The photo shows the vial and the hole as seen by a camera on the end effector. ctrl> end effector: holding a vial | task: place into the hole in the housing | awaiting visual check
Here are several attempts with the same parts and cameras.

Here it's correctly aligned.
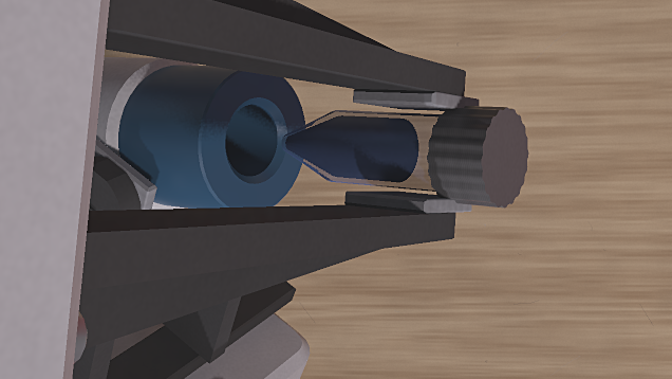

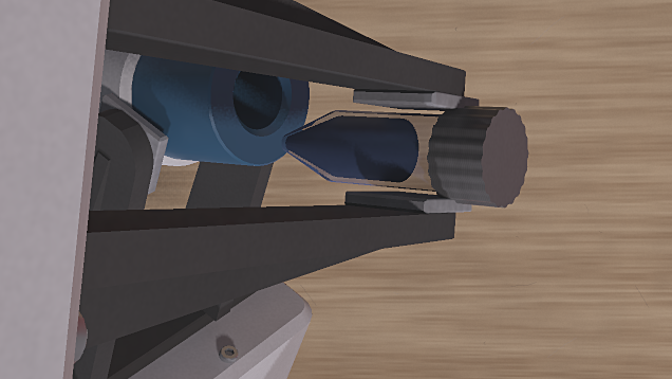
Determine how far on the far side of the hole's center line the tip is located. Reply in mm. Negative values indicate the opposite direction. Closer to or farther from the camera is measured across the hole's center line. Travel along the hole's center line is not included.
-6.7
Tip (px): (287, 142)
